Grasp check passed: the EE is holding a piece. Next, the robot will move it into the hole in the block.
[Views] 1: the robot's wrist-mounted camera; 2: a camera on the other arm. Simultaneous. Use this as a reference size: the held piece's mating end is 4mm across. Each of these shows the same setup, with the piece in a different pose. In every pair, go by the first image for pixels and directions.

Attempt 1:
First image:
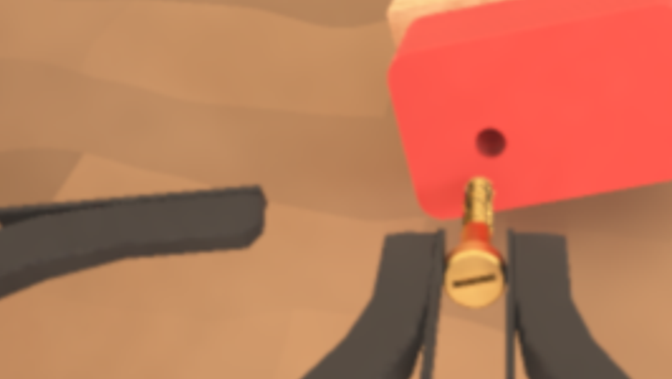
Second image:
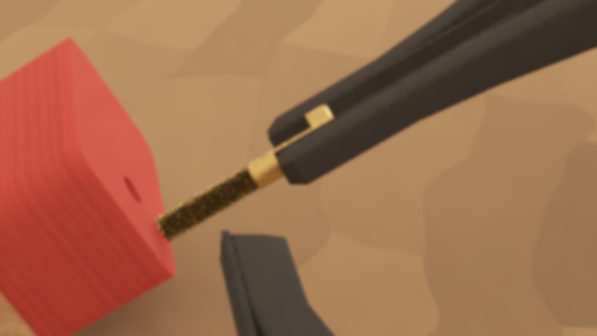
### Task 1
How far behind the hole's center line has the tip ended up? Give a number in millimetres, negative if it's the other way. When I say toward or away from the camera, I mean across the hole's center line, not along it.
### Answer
7
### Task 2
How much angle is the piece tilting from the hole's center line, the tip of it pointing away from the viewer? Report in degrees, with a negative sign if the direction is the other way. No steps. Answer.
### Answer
0
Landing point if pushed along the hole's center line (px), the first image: (479, 188)

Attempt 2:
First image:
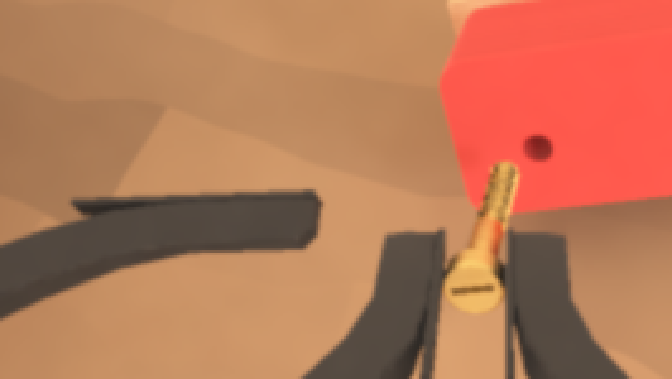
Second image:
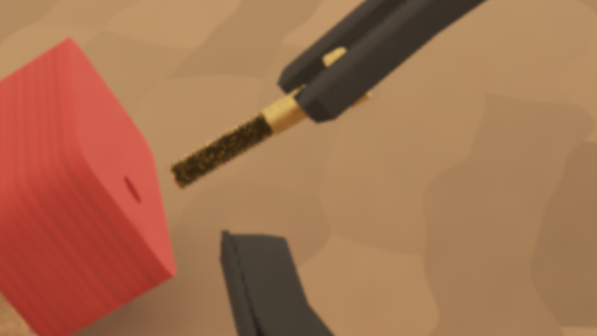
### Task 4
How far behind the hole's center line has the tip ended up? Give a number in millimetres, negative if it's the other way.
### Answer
1
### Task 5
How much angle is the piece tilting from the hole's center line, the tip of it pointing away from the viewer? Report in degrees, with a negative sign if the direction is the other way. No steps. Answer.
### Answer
0
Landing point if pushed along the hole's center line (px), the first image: (511, 150)

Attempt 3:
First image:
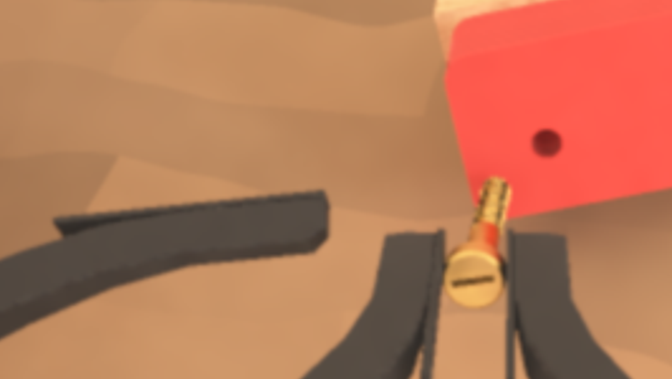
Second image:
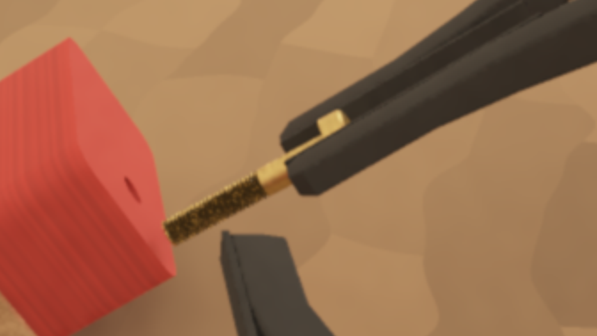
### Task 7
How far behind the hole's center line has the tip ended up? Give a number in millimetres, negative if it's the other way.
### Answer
6
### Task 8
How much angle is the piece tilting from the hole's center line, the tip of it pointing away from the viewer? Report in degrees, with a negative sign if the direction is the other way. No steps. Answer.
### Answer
0
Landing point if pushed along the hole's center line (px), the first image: (496, 183)
